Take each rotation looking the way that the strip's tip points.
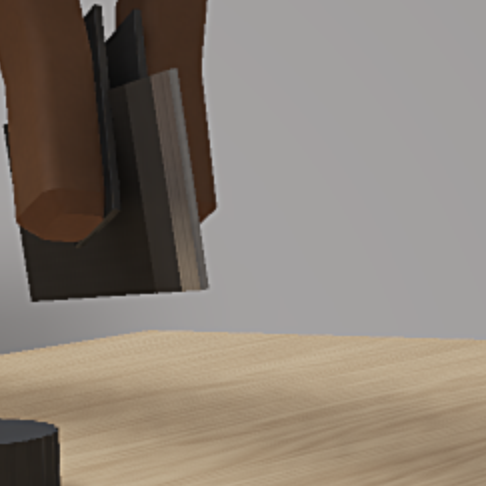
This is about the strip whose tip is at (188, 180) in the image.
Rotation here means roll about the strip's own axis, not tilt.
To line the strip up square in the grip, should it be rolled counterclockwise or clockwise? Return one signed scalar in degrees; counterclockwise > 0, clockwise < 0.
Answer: 14
